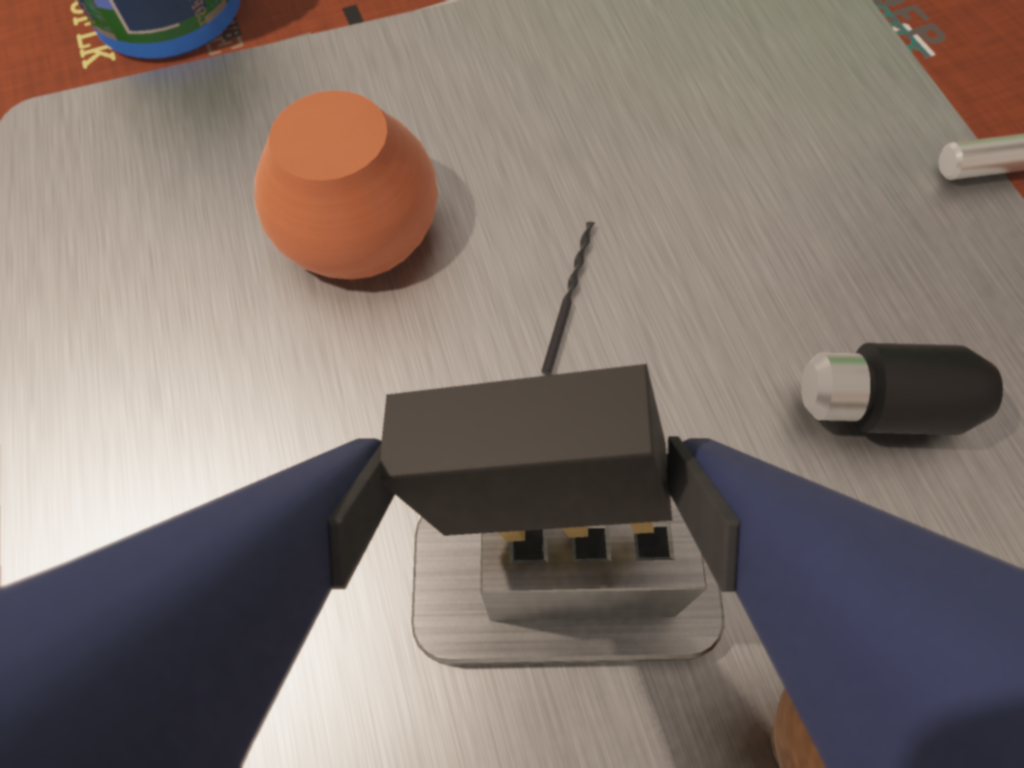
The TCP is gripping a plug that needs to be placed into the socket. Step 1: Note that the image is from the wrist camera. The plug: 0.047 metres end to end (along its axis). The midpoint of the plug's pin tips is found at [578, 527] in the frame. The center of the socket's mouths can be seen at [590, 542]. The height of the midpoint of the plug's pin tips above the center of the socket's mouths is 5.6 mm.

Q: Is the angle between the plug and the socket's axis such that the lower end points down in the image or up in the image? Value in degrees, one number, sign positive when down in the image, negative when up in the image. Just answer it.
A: 3
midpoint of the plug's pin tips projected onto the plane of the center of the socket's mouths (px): [576, 535]

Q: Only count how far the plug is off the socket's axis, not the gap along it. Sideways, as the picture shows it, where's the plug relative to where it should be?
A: Too far left

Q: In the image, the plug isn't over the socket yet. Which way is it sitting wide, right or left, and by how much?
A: Left, 2.7 mm
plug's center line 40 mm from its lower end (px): [523, 443]
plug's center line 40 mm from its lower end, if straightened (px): [594, 452]

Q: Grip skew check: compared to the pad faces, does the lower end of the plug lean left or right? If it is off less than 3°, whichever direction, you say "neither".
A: right

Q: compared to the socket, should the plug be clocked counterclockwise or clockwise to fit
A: counterclockwise

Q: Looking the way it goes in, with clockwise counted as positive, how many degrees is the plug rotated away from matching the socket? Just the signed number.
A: +2
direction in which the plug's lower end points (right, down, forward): [0.27, 0.46, 0.85]

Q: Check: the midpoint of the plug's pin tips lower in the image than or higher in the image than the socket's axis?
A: higher

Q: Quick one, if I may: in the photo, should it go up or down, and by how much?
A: Down, 1.4 mm
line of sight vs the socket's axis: 14°

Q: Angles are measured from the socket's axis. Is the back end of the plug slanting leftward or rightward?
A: It slants leftward.
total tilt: 14°
